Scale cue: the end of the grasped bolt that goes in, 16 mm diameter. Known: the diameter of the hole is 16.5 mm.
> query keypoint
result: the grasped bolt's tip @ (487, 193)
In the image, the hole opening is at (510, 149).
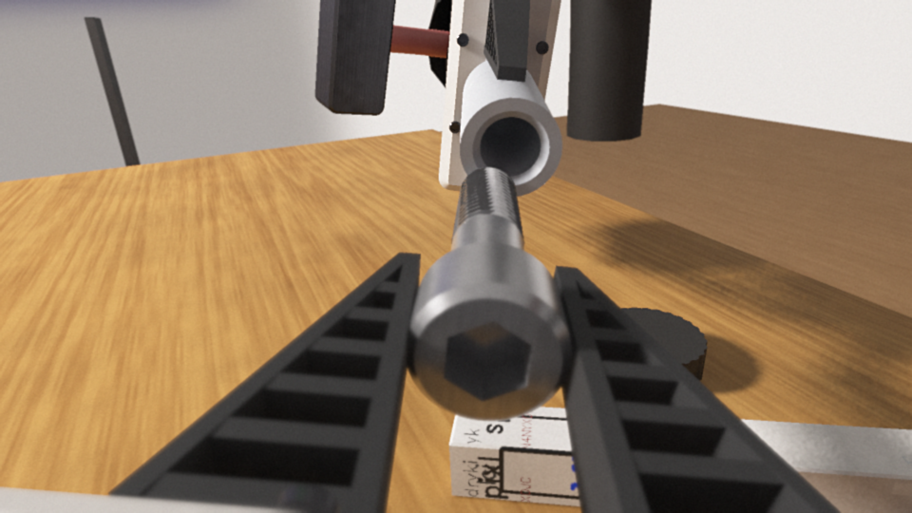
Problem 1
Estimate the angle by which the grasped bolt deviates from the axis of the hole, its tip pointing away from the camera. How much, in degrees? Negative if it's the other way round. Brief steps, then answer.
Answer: Tip at (487, 193)
50 mm back along its center line: (487, 275)
If it were straight, that would be at (494, 288)
The difference has a component of 13.5 px closer to the camera
At about 4.42 px/mm, that's 13.5 / 4.42 = 3.1 mm
Its back end leans asin(3.1 / 50) = 4° that way, so its tip points farther from the camera
=> 4

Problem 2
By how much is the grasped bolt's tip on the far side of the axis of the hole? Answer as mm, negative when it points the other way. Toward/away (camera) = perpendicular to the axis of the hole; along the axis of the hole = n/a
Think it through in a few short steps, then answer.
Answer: Tip at (487, 193), hole at (510, 149)
Gap along the axis ≈ 1.0 mm
Pushed straight in, it lands at (487, 192)
Its miss has a component of 38.9 px farther from the camera
Scale that way ≈ 3.48 px/mm
Offset = 38.9 / 3.48 = 11.2 mm
=> 11.2

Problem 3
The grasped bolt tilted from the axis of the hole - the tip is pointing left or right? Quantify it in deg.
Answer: Right, 1°

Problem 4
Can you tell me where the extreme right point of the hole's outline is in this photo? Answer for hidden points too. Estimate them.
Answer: (541, 145)

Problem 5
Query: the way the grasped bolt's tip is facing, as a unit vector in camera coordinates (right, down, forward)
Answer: [0.06, -0.41, 0.91]

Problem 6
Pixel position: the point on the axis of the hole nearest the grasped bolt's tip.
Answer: (511, 150)
